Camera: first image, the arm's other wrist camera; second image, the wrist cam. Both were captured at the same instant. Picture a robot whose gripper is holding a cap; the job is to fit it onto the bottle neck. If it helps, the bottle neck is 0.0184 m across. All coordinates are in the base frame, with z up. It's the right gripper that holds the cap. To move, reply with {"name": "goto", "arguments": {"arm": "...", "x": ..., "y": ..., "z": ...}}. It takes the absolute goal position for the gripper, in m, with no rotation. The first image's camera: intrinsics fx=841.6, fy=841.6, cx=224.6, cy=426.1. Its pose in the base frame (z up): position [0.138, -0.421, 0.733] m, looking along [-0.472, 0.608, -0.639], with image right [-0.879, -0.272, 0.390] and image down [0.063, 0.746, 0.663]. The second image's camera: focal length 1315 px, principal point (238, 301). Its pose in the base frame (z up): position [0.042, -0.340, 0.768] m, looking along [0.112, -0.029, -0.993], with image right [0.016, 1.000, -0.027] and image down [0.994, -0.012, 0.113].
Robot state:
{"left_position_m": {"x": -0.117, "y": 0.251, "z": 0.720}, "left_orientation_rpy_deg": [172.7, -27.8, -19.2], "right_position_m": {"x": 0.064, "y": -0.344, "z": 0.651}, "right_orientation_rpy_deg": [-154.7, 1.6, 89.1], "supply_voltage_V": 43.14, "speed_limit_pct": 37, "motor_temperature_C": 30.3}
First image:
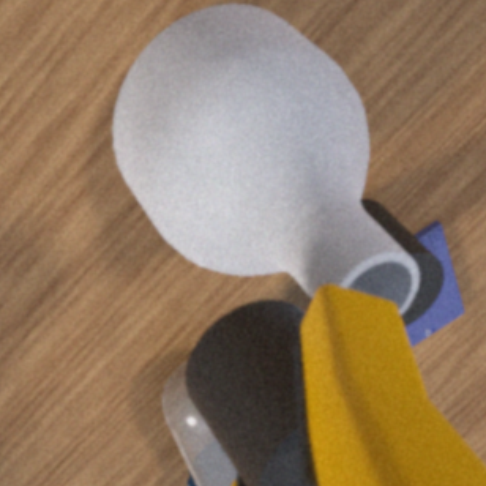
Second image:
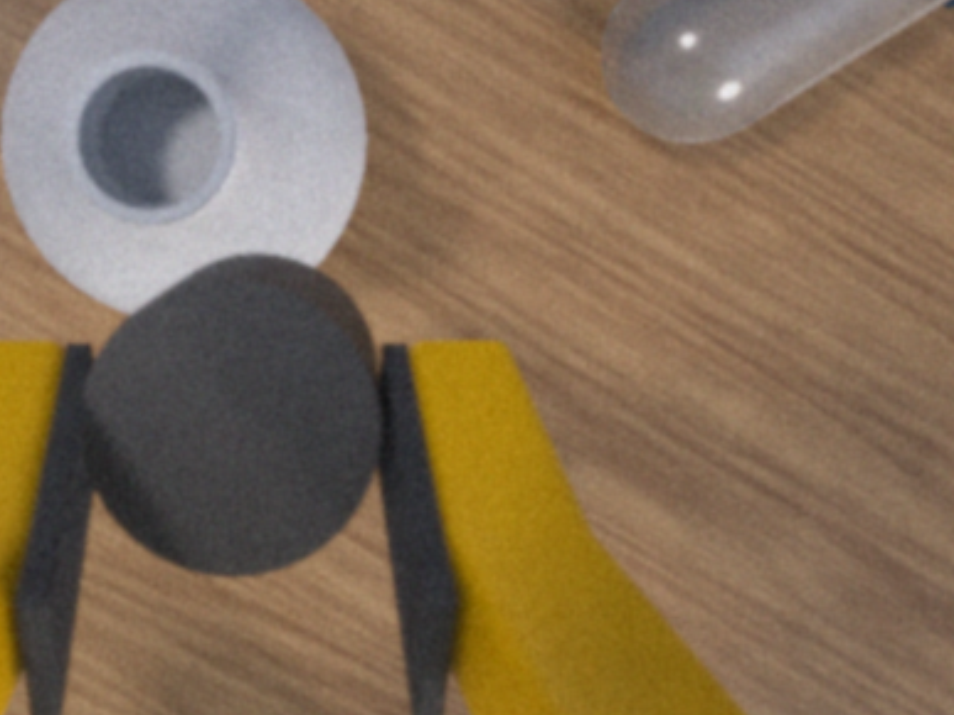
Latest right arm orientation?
[-154.7, 1.6, 89.1]
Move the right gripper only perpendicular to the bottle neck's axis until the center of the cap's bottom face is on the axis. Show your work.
Now at {"x": 0.064, "y": -0.344, "z": 0.651}
Move by {"x": -0.024, "y": -0.011, "z": 0.000}
x: 0.064 - 0.024 = 0.040
y: -0.344 - 0.011 = -0.355
z: 0.651 + 0.000 = 0.651
So: {"name": "goto", "arguments": {"arm": "right", "x": 0.040, "y": -0.355, "z": 0.651}}
